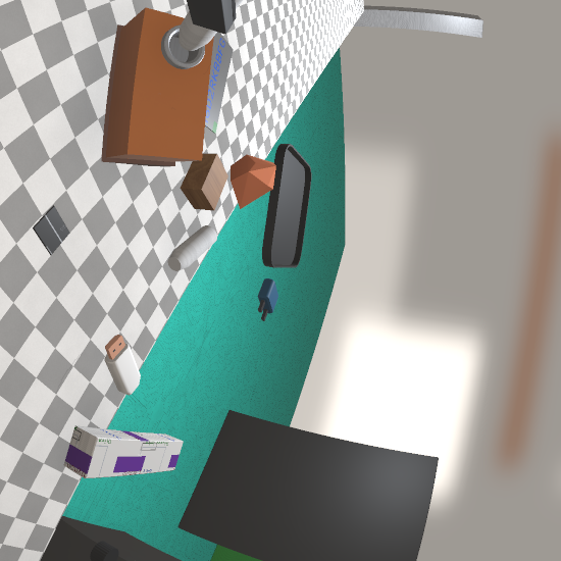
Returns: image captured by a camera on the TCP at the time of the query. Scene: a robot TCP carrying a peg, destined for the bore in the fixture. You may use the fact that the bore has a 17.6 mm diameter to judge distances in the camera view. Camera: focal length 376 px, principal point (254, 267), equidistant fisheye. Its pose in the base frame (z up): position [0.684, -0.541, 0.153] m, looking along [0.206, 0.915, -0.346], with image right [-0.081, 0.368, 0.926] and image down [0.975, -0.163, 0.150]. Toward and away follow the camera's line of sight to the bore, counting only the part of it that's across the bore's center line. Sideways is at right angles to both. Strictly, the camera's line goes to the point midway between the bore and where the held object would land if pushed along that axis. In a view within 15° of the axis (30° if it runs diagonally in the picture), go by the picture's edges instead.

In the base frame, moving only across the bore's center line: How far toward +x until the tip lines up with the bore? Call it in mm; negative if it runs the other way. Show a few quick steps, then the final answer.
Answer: Move toward the bottom of the picture ≈ 1.0 mm, along [0.77, 0.56, 0.30]
Move further from the camera ≈ 0.5 mm, along [-0.64, 0.68, 0.36]
x: 1.0 × 0.77 + 0.5 × -0.64 = 0.4 mm
Answer: 0.4
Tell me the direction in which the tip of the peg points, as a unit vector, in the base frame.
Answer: [0.19, 0.65, -0.74]
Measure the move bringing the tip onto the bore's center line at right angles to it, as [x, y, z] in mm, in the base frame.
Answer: [0.5, 0.9, 0.5]
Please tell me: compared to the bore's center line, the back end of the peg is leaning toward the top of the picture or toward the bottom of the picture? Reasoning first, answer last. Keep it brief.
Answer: Tip at (189, 41)
10 mm back along its center line: (196, 31)
If it were straight, that would be at (200, 35)
The difference has a component of 5.7 px toward the top of the picture
At about 1.98 px/mm, that's 5.7 / 1.98 = 2.9 mm
Its back end leans asin(2.9 / 10) = 17° that way, so its tip points toward the bottom of the picture
Answer: up
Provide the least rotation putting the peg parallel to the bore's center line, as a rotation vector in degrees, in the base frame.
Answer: [-13, 10, 5]
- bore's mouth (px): (185, 45)
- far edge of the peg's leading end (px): (198, 37)
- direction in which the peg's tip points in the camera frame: [-0.46, -0.04, 0.89]
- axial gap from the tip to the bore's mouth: 5.7 mm
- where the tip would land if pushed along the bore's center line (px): (183, 44)
